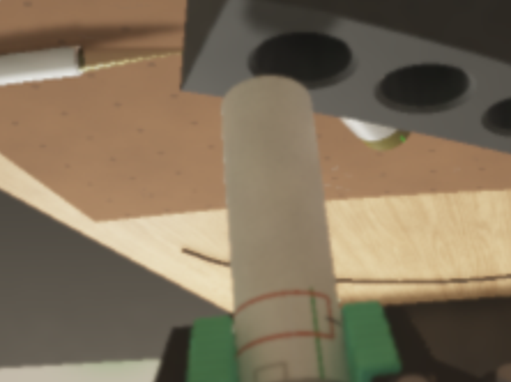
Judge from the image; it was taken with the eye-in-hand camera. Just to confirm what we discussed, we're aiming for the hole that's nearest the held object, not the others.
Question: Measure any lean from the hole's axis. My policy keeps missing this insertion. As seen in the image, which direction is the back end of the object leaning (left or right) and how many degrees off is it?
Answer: Right, 5 degrees
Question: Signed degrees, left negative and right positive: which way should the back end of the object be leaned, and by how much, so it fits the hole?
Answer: -5°
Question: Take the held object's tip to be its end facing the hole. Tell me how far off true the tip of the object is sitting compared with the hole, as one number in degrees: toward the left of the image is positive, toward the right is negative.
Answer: 5°
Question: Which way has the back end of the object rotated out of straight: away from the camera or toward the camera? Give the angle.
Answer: Toward the camera, 12°
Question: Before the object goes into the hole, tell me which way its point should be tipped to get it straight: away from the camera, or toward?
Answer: Toward
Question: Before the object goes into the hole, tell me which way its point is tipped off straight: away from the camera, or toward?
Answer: Away
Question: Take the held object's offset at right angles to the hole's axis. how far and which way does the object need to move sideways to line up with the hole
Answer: 8 mm right
